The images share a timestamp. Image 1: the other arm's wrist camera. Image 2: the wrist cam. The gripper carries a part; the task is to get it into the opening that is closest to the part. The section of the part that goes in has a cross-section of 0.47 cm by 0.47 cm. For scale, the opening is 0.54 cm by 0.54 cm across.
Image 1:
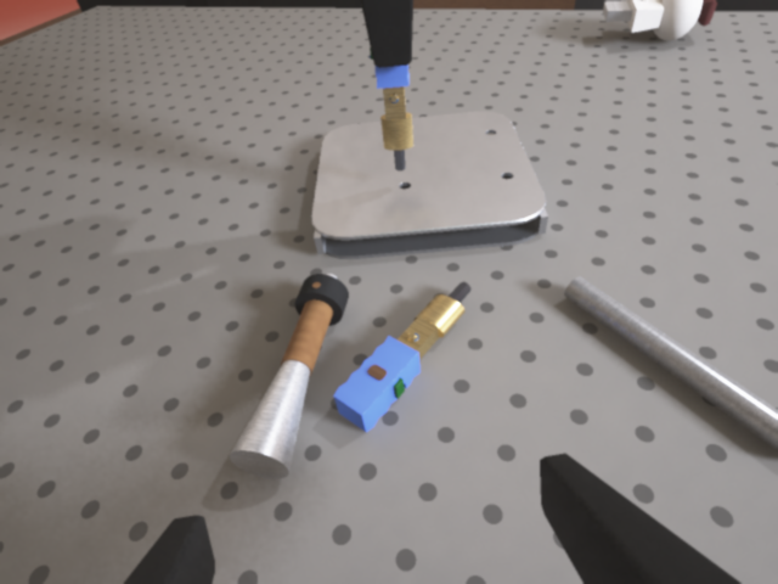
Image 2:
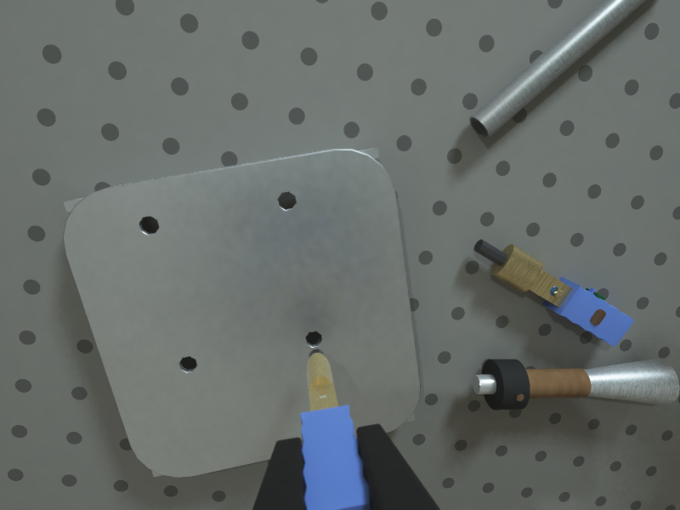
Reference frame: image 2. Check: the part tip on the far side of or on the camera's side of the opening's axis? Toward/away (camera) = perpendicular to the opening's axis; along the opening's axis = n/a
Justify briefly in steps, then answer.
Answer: Image 2: tip at (316, 355), opening at (313, 339)
Image 1: tip at (400, 168), opening at (405, 185)
Let g be the gap along the axis, d the offset away from image 2's camera, and s the offset to the right in image 2
s ≈ 0.1 mm
In image 2 it looks 5.2 mm out along the axis: 0.42 g + 0.91 d = 5.2
In image 1 it looks 7.8 mm out along the axis: 0.84 g + 0.02 d - 0.54 s = 7.8
Solving: g = 9.3 mm, d = 1.4 mm
Answer: far side
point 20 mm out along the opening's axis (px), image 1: (401, 146)
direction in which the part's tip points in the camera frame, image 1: [0.09, 0.70, 0.71]
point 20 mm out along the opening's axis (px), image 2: (317, 368)
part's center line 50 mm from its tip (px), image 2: (332, 467)
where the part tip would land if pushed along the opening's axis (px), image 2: (314, 342)
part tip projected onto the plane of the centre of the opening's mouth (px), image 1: (402, 185)
